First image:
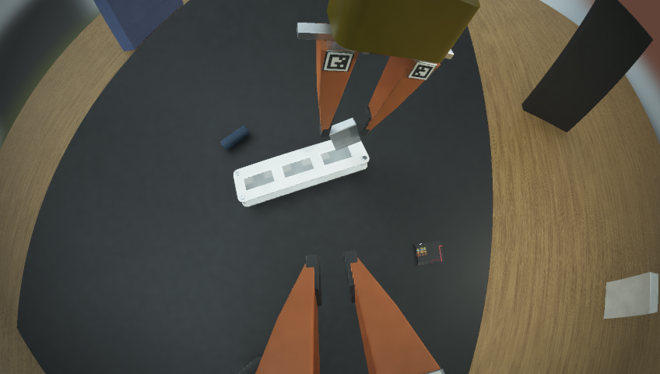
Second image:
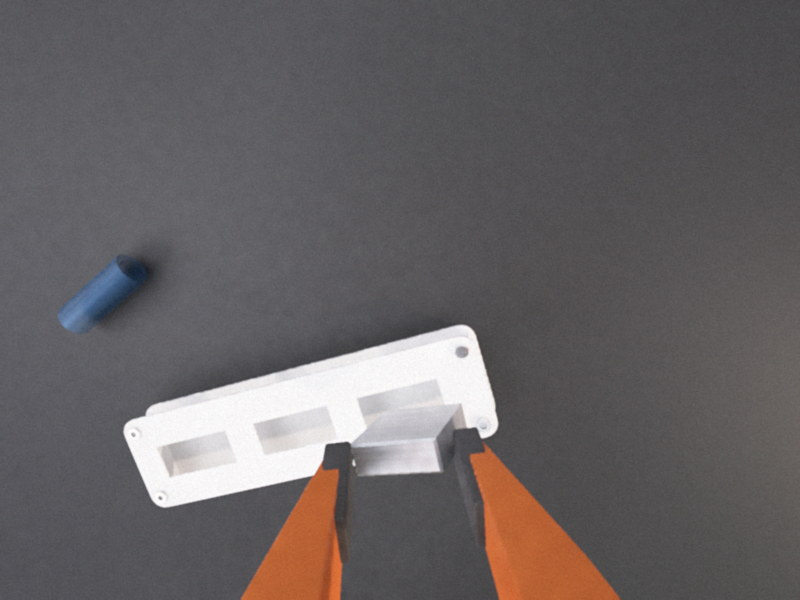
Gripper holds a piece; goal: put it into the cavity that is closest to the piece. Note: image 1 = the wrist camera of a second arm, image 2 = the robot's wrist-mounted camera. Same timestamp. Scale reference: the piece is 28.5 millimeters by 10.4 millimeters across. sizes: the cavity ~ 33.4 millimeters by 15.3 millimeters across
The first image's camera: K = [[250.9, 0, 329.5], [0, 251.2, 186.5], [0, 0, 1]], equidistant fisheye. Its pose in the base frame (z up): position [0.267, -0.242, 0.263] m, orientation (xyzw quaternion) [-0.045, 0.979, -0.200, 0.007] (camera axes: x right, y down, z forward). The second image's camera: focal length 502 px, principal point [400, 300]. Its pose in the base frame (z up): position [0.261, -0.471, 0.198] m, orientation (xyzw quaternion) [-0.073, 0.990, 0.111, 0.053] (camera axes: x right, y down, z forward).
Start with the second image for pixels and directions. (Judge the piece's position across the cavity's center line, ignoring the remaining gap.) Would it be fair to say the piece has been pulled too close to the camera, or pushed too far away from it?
pulled
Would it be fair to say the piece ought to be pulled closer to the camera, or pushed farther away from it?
pushed
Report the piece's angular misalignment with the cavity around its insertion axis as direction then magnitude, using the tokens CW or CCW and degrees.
CW 3
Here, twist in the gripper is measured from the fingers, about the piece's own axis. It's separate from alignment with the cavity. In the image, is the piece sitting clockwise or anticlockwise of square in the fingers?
anticlockwise
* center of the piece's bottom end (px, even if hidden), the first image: [347, 142]
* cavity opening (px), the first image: [336, 155]
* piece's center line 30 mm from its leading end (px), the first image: [341, 125]
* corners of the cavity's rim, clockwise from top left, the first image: [320, 153], [347, 145], [352, 156], [324, 165]
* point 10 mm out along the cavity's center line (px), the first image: [336, 150]
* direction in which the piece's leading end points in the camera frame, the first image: [0.25, 0.41, 0.88]
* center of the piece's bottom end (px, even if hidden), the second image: [426, 420]
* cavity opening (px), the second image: [401, 406]
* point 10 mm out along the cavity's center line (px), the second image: [397, 418]
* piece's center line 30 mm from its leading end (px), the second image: [394, 458]
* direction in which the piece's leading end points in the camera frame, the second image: [0.37, -0.16, 0.92]
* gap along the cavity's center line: 19 mm
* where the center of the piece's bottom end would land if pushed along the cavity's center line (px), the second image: [430, 398]
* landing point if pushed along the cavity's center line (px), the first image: [346, 151]
